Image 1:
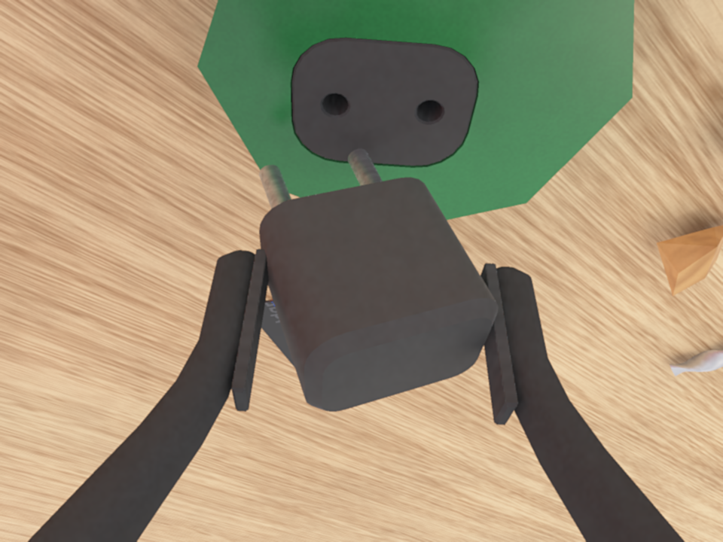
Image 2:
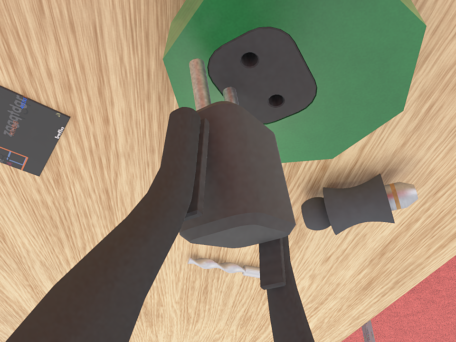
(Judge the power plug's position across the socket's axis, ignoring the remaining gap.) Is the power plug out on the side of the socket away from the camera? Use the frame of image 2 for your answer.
No

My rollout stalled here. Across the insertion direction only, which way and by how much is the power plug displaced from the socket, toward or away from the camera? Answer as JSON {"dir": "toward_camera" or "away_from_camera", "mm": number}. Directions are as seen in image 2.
{"dir": "toward_camera", "mm": 6}

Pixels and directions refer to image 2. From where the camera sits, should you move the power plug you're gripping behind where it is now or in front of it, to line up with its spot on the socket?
Behind

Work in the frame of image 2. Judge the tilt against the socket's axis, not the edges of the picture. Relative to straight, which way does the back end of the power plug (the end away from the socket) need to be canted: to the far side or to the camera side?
Camera side

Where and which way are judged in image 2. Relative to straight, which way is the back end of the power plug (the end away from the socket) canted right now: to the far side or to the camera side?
Far side

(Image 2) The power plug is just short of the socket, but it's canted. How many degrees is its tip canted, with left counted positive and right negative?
+10°

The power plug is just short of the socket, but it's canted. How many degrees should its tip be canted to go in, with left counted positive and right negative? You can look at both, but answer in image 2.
-10°

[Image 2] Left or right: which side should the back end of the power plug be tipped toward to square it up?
Left

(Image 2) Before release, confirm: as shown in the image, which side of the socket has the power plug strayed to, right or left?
Left
